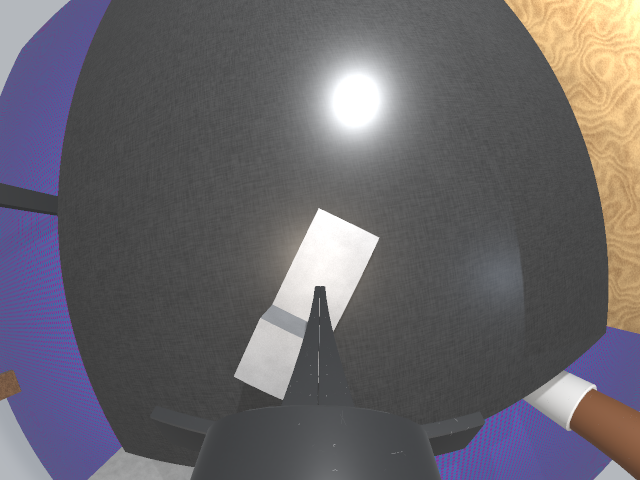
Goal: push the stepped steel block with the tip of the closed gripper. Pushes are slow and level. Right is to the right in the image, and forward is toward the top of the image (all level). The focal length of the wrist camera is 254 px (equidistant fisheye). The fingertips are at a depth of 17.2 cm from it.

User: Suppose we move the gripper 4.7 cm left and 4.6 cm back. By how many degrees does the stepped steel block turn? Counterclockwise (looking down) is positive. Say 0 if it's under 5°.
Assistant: 22

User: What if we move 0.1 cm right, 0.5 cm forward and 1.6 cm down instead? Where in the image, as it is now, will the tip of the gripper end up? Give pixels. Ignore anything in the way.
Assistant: [321, 278]

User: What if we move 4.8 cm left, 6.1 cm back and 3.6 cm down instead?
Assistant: [265, 348]

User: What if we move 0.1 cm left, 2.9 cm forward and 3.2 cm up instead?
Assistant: [317, 244]

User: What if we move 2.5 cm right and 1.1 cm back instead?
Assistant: [355, 303]

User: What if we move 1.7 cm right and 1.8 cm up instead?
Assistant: [347, 292]
